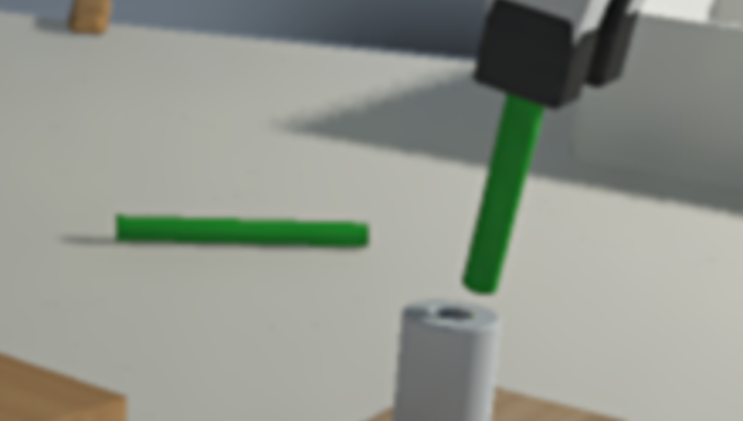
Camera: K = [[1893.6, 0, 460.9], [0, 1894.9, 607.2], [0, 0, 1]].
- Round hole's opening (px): x=451, y=313
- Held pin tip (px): x=479, y=285
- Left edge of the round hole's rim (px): x=430, y=310
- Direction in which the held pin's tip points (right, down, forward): [-0.21, 0.74, 0.64]
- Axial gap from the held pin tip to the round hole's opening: 0.38 cm

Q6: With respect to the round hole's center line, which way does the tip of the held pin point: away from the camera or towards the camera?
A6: Away

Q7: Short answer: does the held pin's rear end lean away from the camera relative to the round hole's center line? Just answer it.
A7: No
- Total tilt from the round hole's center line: 16°
